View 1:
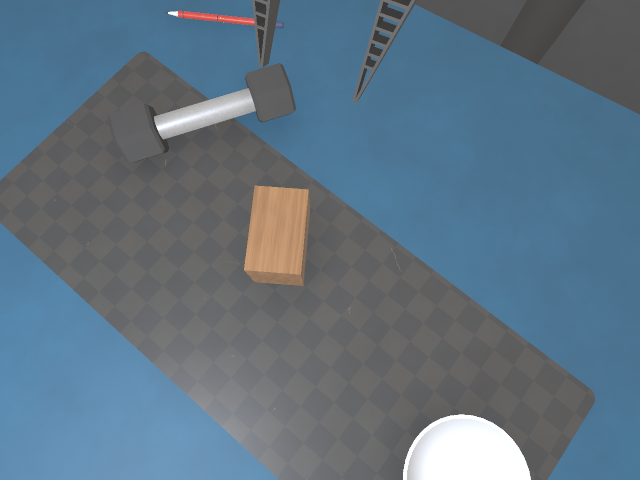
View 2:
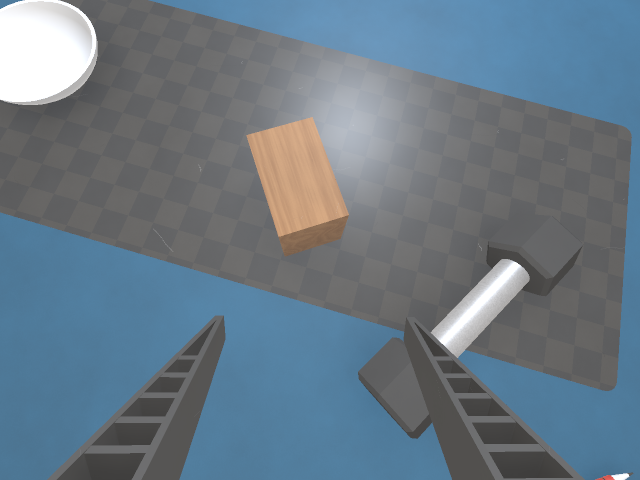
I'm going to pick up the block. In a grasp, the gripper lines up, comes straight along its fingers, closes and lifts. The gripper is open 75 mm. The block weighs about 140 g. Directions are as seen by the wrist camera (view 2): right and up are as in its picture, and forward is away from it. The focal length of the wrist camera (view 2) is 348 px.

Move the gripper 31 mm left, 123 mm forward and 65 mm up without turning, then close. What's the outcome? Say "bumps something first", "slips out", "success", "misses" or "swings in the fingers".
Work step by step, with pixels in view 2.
Open fingertips: (228, 202) and (326, 203)
Their height above the table: 28 mm
Way in: a finger hits the block at (329, 220).
Answer: bumps something first

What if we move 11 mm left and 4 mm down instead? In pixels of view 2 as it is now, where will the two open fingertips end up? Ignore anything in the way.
(198, 337) and (378, 338)

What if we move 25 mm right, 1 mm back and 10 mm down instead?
(285, 351) and (465, 351)
